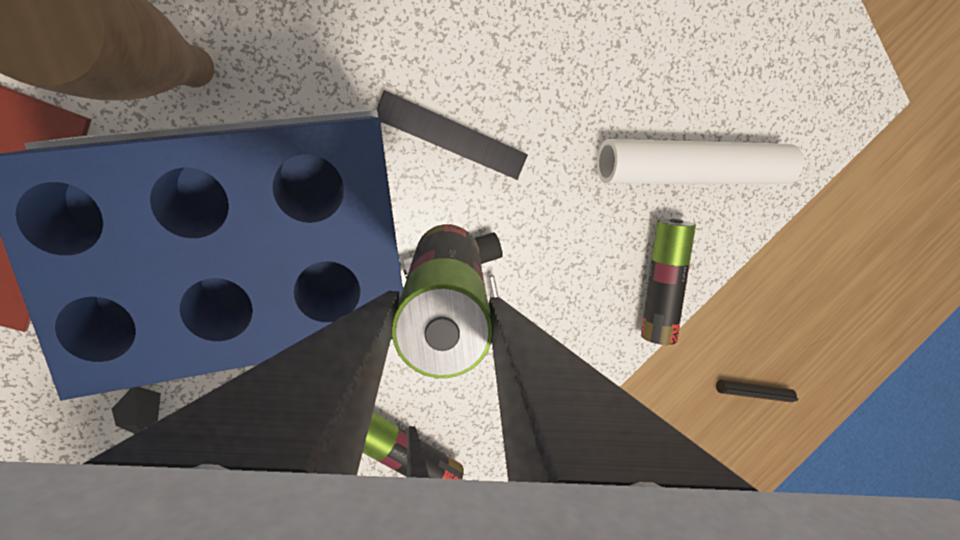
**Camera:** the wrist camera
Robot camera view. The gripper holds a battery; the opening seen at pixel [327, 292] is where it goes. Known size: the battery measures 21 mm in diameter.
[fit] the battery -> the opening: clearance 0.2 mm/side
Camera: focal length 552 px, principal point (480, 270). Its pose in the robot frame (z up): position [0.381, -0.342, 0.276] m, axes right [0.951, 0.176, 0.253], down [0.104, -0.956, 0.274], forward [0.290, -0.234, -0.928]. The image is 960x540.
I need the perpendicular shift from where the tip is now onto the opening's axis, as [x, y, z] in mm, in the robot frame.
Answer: [-36.1, -19.2, 0.0]
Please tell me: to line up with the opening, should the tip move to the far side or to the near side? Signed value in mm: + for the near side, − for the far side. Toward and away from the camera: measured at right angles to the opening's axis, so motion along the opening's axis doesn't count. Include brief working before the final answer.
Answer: Tip at (447, 255), opening at (327, 292)
Gap along the axis ≈ 8.1 mm
Pushed straight in, it lands at (442, 249)
Its miss has a component of 4.1 px to the near side
Scale that way ≈ 2.84 px/mm
Offset = 4.1 / 2.84 = 1.4 mm
So: -1.4
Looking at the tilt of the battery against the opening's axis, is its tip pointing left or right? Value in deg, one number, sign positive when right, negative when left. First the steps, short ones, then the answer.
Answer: Tip at (447, 255)
50 mm back along its center line: (444, 302)
If it were straight, that would be at (487, 305)
The difference has a component of 40.2 px left
At about 4.09 px/mm, that's 40.2 / 4.09 = 9.8 mm
Its tail end leans asin(9.8 / 50) = 11° that way, so its tip points right
So: 11
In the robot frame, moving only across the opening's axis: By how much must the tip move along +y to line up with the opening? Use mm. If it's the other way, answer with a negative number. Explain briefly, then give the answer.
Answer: Move right ≈ -40.9 mm, along [0.90, 0.44, 0.00]
Move to the far side ≈ 1.5 mm, along [0.44, -0.90, 0.00]
y: -40.9 × 0.44 + 1.5 × -0.9 = -19.3 mm
So: -19.3
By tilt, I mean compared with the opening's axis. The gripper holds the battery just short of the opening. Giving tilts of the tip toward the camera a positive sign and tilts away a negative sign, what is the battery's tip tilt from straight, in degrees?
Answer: -5°
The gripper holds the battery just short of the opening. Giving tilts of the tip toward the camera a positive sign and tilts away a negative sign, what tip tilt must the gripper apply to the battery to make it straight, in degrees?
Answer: +5°
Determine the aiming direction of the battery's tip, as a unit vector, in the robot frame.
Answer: [0.21, 0.01, -0.98]
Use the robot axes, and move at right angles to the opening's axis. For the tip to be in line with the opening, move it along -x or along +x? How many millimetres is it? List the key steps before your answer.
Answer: Move right ≈ -40.9 mm, along [0.90, 0.44, 0.00]
Move to the far side ≈ 1.5 mm, along [0.44, -0.90, 0.00]
x: -40.9 × 0.9 + 1.5 × 0.44 = -36.2 mm
So: 36.2 mm -x
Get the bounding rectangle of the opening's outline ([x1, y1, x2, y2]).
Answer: [293, 261, 360, 322]
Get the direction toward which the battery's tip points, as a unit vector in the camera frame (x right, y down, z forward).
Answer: [-0.04, -0.26, 0.97]
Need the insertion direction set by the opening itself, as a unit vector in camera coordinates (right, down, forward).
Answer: [-0.25, -0.27, 0.93]
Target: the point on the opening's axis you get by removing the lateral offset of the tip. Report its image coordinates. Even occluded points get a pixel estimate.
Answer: (327, 300)
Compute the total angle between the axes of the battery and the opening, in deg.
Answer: 12
